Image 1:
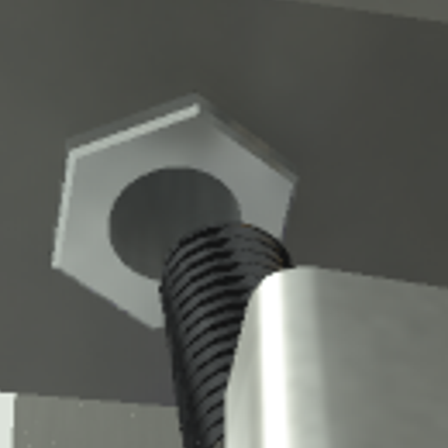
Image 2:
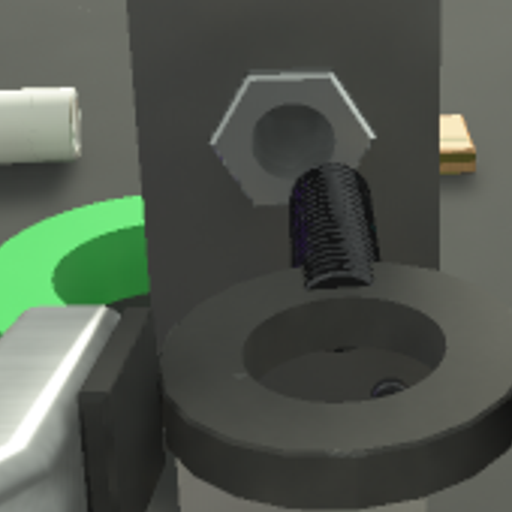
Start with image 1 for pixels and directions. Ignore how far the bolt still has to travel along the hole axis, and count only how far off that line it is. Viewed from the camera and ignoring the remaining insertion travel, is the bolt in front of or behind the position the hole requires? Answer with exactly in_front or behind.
in_front
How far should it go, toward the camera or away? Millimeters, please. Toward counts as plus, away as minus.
-2.6 mm
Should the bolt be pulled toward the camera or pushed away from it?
pushed
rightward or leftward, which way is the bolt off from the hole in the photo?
rightward
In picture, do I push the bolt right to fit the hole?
No
